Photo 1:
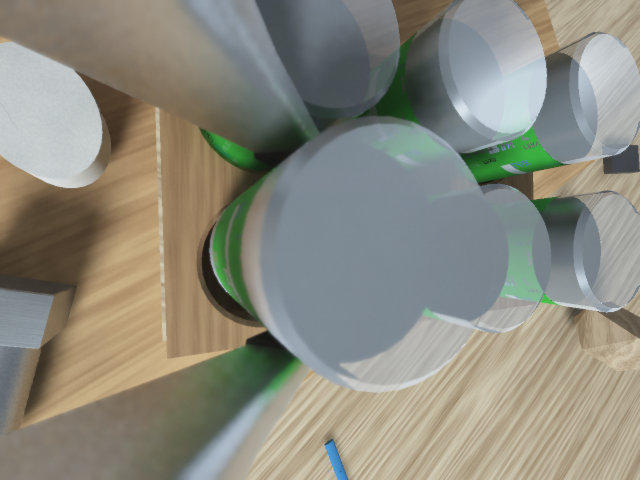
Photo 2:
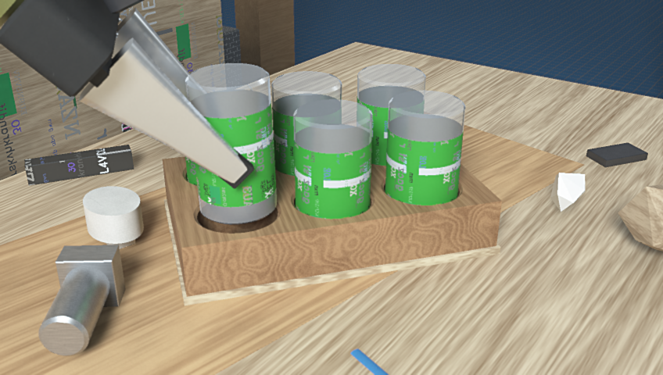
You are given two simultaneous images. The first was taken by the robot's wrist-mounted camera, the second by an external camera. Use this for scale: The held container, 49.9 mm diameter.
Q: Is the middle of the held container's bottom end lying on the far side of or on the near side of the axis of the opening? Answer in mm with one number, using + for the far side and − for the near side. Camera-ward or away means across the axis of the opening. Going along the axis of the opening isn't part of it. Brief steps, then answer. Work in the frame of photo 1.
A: Photo 1: leading end at (270, 248), opening at (266, 260)
Photo 2: leading end at (238, 207), opening at (237, 211)
Let g be the gap along the axis, d the offset away from photo 1's camera, and s the offset downward in photo 1
s ≈ -5.0 mm
In photo 1 it looks 0.9 mm out along the axis: 0.27 g + 0.96 d + 0.06 s = 0.9
In photo 2 it looks 2.9 mm out along the axis: 0.88 g + 0.01 d - 0.47 s = 2.9
Solving: g = 0.6 mm, d = 1.1 mm
=> 1.1
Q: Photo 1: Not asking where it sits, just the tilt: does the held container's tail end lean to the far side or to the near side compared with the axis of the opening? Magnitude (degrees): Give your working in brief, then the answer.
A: Leading end at (270, 248)
50 mm back along its center line: (315, 250)
If it were straight, that would be at (319, 250)
The difference has a component of 3.4 px to the near side
At about 3.2 px/mm, that's 3.4 / 3.2 = 1.1 mm
Its tail end leans asin(1.1 / 50) = 1° that way, so its leading end points to the far side
=> 1° to the near side
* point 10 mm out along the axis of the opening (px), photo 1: (273, 261)
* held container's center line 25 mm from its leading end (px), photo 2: (235, 172)
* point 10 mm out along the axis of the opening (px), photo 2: (236, 197)
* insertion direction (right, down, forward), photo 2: [0.00, 0.90, 0.44]
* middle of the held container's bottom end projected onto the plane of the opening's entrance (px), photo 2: (238, 207)
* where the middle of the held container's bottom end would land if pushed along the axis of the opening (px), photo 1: (270, 248)
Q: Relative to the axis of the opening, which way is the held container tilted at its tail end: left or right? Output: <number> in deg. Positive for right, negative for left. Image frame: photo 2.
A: -1
